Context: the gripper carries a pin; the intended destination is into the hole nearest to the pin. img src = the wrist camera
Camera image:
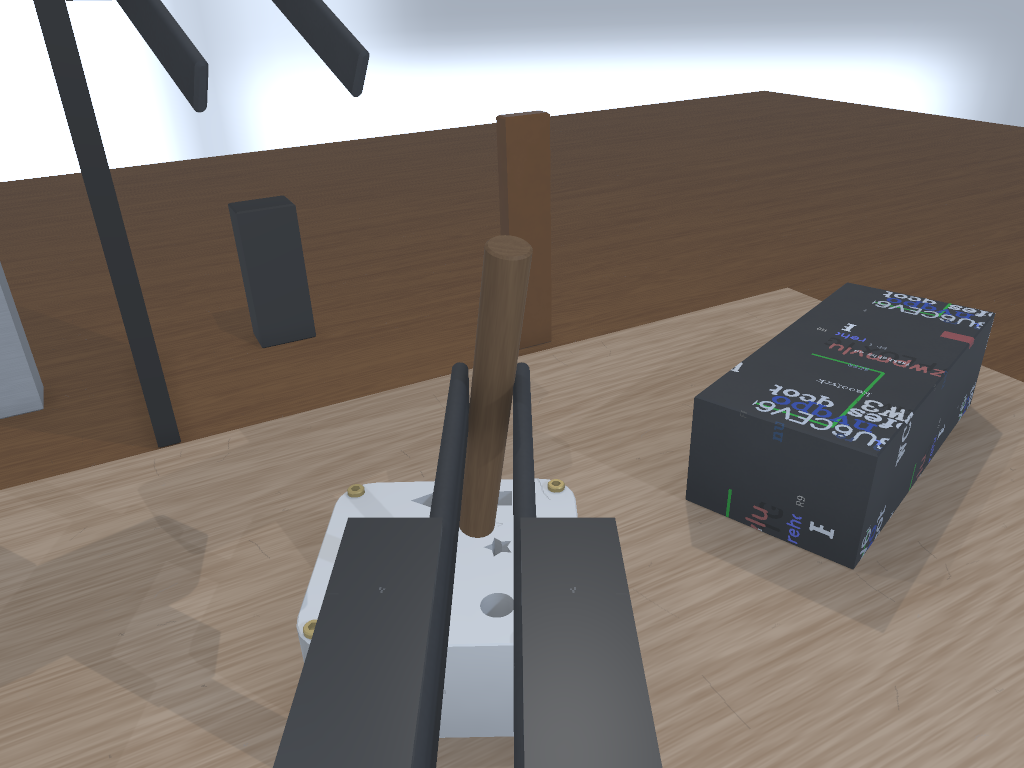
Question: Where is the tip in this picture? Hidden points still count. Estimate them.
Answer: (476, 525)

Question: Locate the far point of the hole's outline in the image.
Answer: (496, 592)

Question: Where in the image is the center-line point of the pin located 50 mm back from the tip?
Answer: (497, 349)

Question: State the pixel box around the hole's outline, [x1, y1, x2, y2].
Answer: [480, 592, 514, 617]

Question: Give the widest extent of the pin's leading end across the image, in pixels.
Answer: 32 px

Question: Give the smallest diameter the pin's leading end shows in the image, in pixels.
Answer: 24 px

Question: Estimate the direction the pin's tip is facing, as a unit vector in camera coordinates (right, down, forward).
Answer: [-0.11, 0.78, 0.62]

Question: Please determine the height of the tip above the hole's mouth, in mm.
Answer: 27.4 mm

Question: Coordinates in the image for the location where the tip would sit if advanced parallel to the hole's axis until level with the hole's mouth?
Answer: (482, 615)

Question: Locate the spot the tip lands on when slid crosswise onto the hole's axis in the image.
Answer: (492, 515)

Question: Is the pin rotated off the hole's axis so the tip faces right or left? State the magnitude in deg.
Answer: Left, 7.0 degrees

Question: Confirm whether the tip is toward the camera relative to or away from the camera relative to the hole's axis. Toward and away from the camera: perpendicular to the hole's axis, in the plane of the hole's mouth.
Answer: Toward

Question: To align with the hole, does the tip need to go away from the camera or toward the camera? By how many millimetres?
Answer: Away, 3.1 mm

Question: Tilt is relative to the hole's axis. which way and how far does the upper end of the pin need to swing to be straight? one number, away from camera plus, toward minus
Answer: +11.6°

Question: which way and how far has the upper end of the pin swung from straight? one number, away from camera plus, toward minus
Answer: -11.6°
